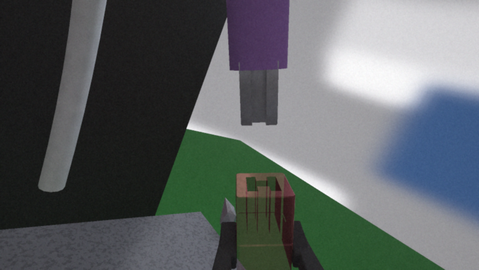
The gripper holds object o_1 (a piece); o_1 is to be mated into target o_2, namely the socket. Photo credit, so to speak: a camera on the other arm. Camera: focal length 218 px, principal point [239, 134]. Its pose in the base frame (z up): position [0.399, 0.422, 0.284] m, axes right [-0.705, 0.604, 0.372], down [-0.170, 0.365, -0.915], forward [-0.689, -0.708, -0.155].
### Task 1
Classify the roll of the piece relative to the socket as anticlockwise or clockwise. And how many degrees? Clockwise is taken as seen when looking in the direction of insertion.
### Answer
clockwise, 4°
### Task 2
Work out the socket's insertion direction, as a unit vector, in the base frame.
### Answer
[-0.33, 0.20, -0.92]
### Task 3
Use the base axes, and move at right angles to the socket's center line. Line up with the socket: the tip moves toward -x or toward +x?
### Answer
-x
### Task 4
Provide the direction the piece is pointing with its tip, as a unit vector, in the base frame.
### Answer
[-0.41, 0.14, -0.90]
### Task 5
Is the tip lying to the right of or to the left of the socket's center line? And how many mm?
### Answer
left, 2 mm
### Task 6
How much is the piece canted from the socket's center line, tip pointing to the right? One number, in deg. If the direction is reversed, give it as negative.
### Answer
1
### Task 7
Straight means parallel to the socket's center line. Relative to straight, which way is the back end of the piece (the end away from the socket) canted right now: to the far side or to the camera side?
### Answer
Camera side
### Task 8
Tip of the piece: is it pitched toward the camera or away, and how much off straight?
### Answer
Away, 6°
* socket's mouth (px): [262, 183]
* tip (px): [258, 120]
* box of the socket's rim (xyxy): [246, 176, 280, 191]
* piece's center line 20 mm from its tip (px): [258, 73]
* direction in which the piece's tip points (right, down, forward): [0.04, 0.94, 0.33]
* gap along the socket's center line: 30 mm
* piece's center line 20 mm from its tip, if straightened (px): [259, 73]
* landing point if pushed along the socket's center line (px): [258, 183]
